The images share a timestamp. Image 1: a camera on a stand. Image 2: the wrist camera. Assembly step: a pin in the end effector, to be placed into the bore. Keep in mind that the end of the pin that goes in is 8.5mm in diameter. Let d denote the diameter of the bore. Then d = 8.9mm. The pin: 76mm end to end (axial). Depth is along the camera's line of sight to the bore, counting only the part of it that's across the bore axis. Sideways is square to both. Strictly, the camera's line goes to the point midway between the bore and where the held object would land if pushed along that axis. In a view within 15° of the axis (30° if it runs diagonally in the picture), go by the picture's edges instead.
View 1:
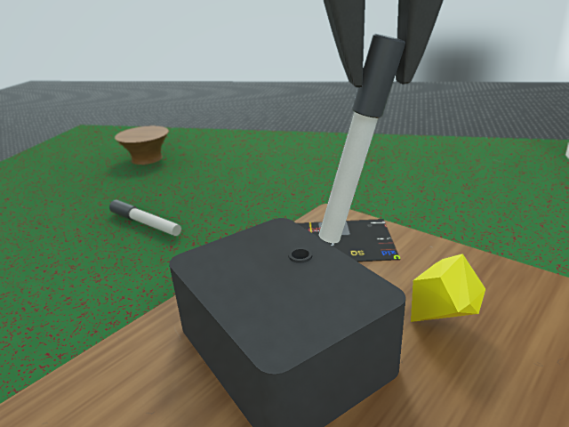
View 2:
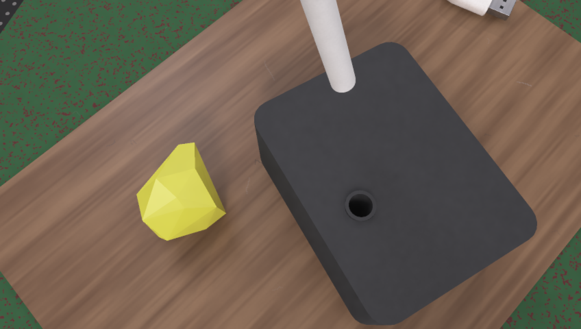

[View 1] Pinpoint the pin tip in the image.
[329, 237]
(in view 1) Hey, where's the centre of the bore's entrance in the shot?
[300, 253]
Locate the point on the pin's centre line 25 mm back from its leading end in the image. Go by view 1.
[346, 179]
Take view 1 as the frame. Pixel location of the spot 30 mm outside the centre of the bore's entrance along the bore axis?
[298, 199]
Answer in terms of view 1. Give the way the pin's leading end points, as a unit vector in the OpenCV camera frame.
[-0.21, 0.87, 0.44]
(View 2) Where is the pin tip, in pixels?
[343, 81]
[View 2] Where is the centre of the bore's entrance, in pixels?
[360, 205]
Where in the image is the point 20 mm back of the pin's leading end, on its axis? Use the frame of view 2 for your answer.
[332, 46]
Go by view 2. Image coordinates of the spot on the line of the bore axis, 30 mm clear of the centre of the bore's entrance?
[375, 180]
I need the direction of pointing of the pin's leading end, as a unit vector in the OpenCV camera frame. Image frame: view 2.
[0.26, 0.33, 0.91]
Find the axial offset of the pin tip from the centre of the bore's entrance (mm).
29.3 mm
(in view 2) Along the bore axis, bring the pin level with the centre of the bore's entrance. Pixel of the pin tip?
[334, 119]
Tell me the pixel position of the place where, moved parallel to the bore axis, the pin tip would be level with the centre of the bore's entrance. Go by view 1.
[329, 296]
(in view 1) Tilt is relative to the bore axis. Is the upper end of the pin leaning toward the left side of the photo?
No
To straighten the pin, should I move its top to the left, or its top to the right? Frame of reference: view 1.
Top to the left
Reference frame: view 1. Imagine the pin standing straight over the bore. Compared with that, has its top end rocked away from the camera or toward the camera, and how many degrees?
Away from the camera, 2 degrees.
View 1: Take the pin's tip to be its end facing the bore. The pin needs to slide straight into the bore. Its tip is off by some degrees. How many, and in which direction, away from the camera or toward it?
2 degrees, toward the camera.
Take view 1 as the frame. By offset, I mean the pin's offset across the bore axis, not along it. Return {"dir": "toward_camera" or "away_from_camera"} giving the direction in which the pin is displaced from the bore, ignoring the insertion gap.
{"dir": "toward_camera"}
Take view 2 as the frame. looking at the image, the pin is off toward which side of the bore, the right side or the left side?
the left side
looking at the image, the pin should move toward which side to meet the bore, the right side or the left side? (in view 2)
the right side
